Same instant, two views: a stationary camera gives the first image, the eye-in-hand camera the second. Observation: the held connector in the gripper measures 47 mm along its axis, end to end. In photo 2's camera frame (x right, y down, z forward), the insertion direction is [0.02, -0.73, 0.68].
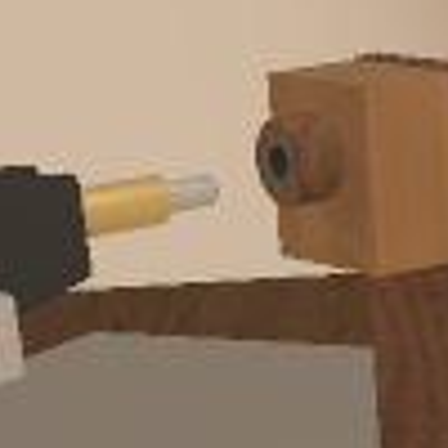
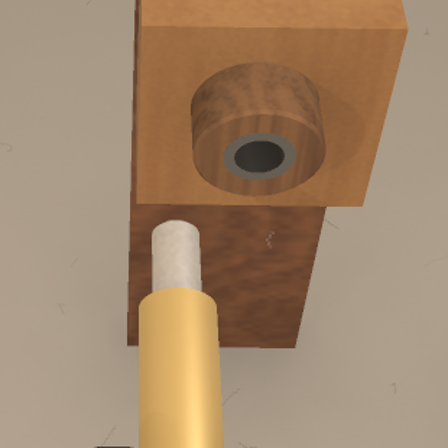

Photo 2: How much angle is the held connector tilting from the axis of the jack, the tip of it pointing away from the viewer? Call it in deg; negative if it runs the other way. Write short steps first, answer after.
Tip at (175, 229)
20 mm back along its center line: (179, 382)
If it were straight, that would be at (179, 382)
The difference has a component of 0.0 px toward the viewer
At about 4.87 px/mm, that's 0.0 / 4.87 = 0.0 mm
Its rear end leans asin(0.0 / 20) = 0° that way
Answer: 0

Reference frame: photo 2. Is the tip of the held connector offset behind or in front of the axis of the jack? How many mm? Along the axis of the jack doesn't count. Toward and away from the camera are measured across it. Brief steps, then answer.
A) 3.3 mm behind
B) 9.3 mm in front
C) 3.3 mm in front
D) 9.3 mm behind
Photo 2: tip at (175, 229), jack at (259, 156)
Photo 1: tip at (213, 189), jack at (279, 162)
Let g be the gap along the axis, d the offset away from photo 2's camera, and s the offset to the right in photo 2
s ≈ -10.3 mm
In photo 2 it looks 7.6 mm out along the axis: 0.76 g + 0.64 d + 0.03 s = 7.6
In photo 1 it looks 2.5 mm across the axis (down is positive): 1.0 d + 0.08 s = 2.5
Solving: g = 7.6 mm, d = 3.3 mm
Answer: A

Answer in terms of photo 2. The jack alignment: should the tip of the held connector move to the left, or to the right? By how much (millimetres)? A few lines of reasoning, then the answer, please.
Tip at (175, 229), jack at (259, 156)
Gap along the axis ≈ 7.5 mm
Pushed straight in, it lands at (174, 179)
Its miss has a component of 86.4 px to the left
Scale that way ≈ 8.39 px/mm
Offset = 86.4 / 8.39 = 10.3 mm
Answer: 10.3 mm right
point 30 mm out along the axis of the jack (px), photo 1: (128, 189)
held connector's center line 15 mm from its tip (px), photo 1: (138, 202)
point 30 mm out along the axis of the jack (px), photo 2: (280, 383)
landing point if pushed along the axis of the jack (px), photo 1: (249, 182)
